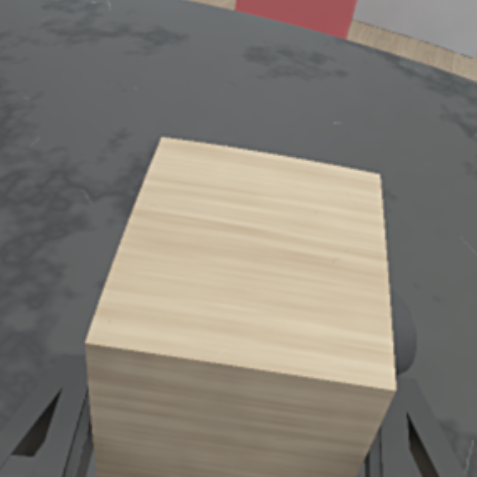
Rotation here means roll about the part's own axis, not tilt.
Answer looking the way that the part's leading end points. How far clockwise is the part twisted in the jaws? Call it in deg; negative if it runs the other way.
7
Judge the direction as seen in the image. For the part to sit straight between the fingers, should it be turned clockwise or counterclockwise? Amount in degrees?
counterclockwise, 7°
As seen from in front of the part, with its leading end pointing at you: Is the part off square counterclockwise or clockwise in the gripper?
counterclockwise
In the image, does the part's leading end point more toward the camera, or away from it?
away
